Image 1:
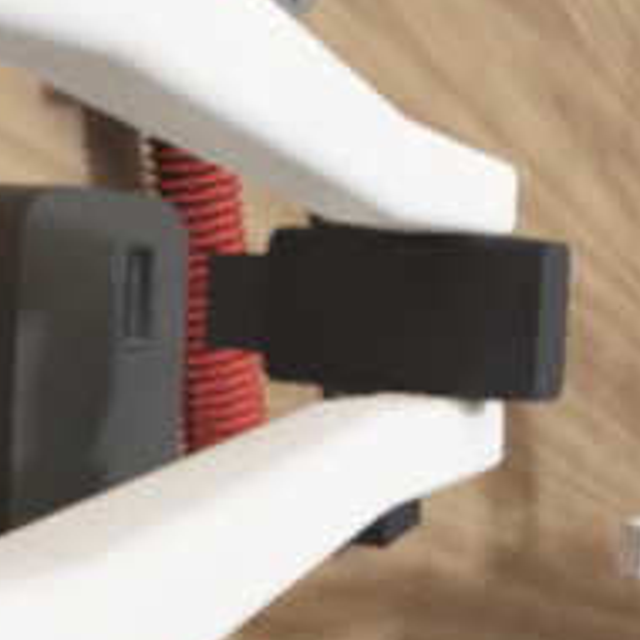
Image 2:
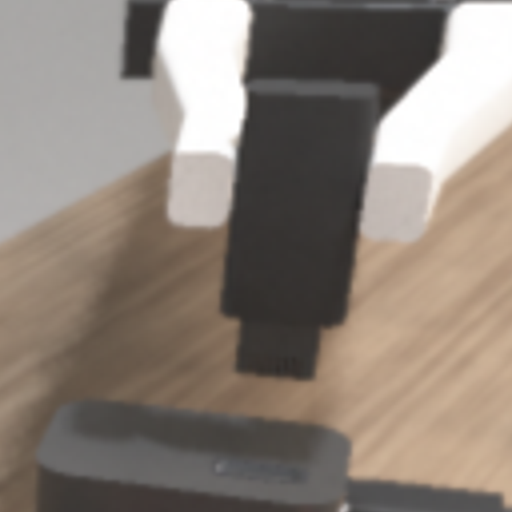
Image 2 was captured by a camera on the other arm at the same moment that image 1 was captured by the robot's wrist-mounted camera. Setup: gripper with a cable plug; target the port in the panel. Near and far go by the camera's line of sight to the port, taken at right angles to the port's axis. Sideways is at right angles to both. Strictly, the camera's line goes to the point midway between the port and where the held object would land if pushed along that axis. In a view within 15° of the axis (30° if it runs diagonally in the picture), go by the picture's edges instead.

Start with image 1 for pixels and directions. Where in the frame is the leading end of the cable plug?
(214, 299)

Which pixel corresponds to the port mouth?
(138, 294)

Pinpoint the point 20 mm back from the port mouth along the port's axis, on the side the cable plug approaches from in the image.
(262, 302)

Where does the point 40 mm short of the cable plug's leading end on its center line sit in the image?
(497, 318)

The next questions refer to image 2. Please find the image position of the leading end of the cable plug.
(274, 373)

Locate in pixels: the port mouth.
(259, 471)

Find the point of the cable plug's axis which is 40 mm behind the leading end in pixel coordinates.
(306, 134)

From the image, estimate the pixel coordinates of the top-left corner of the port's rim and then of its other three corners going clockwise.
(220, 460), (303, 470), (300, 482), (216, 472)

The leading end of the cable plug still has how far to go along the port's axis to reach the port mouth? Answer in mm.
15.9 mm

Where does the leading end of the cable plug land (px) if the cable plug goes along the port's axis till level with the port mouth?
(263, 459)

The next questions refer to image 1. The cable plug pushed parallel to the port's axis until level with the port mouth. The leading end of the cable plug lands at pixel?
(115, 293)

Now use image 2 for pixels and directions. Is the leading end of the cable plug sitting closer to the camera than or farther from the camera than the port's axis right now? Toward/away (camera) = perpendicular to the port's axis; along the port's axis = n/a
Farther

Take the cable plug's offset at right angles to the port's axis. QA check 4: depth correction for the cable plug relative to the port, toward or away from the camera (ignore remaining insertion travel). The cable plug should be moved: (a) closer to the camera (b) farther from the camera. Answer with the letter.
a
